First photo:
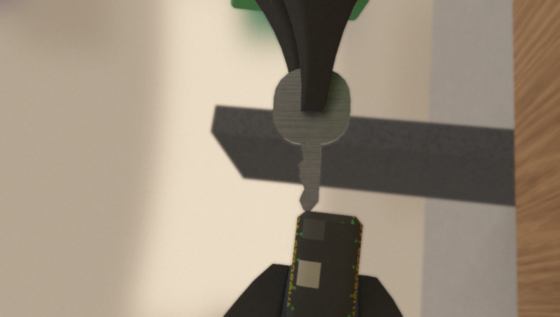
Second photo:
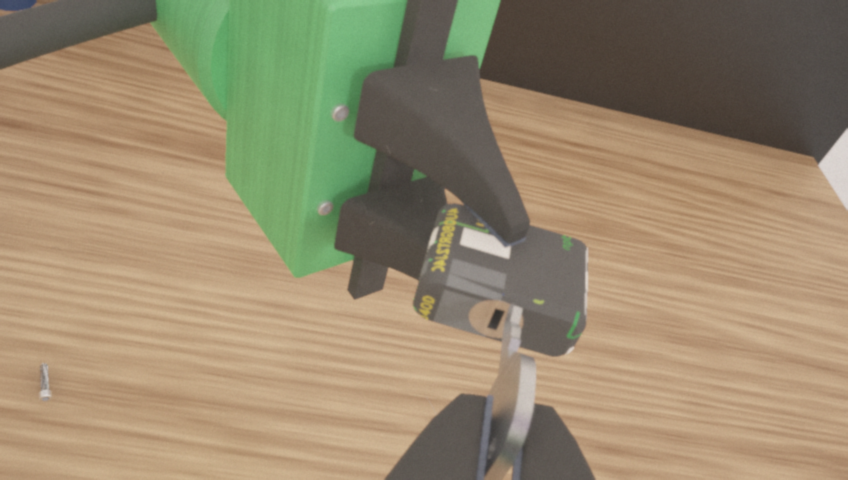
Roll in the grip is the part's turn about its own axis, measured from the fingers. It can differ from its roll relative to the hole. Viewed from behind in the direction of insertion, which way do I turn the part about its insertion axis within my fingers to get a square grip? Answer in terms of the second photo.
Anticlockwise

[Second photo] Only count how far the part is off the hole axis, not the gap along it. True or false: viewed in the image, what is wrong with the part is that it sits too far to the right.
True

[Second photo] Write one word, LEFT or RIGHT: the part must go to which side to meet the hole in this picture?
LEFT

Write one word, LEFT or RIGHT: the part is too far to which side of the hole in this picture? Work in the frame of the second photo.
RIGHT

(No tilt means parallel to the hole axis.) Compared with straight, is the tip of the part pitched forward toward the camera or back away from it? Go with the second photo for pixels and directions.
The tip is pitched back away from the camera.

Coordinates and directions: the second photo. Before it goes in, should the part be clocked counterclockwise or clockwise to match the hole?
counterclockwise

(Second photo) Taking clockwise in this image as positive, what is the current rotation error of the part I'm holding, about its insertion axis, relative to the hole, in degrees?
+4.7°

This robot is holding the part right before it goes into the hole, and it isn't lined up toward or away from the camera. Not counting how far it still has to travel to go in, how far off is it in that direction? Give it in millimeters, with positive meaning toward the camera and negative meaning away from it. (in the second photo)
+5.9 mm

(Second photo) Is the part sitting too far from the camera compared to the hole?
No

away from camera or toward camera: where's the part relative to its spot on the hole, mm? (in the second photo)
toward camera, 5.9 mm
